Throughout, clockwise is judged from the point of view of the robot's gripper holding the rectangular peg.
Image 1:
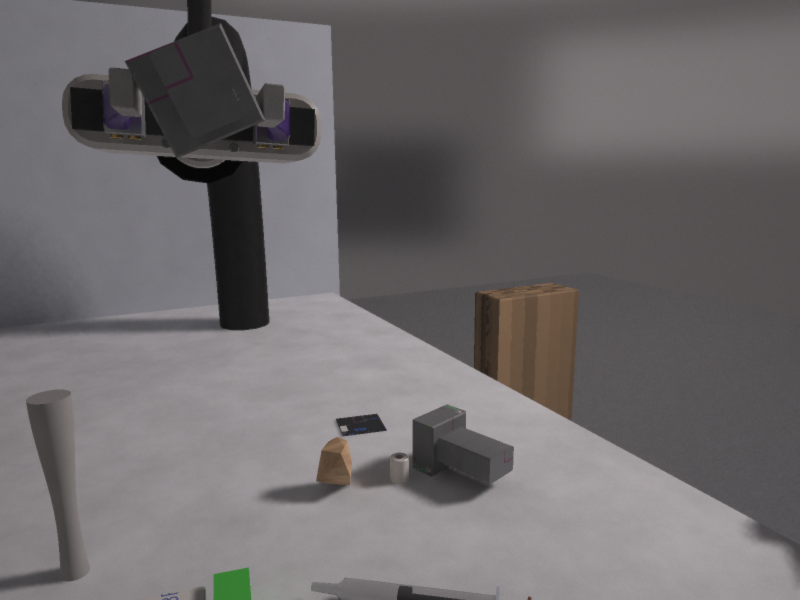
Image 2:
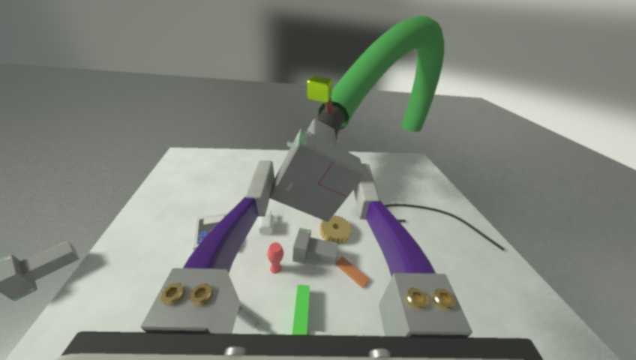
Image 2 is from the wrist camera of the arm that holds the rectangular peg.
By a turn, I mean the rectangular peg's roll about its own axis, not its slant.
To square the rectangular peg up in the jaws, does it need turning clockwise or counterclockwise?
Counterclockwise
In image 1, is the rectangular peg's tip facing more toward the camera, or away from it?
Toward
